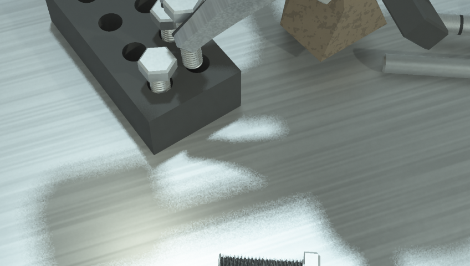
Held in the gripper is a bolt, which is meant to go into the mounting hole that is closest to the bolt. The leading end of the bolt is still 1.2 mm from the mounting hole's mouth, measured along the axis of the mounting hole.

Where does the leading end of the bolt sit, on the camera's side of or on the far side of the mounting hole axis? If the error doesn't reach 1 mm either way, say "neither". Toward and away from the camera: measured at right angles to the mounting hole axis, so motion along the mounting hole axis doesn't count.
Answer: neither
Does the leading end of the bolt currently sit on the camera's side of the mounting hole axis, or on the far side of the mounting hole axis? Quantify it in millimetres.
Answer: 0.3 mm to the camera's side
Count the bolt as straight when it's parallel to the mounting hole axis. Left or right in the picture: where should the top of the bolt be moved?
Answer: Right
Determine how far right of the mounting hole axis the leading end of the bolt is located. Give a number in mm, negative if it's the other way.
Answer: -1.2
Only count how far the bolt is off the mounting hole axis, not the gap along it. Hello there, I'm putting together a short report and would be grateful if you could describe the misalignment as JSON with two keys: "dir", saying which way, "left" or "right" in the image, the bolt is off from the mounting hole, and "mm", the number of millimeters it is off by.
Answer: {"dir": "left", "mm": 1.2}
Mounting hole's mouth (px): (197, 63)
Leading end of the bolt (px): (192, 61)
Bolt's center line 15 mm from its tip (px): (187, 27)
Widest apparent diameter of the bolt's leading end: 20 px
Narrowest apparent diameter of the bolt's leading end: 15 px
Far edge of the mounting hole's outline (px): (196, 53)
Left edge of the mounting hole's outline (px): (184, 63)
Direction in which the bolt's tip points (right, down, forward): [0.06, 0.55, 0.83]
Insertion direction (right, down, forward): [0.00, 0.56, 0.83]
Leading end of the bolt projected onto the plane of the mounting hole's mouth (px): (193, 64)
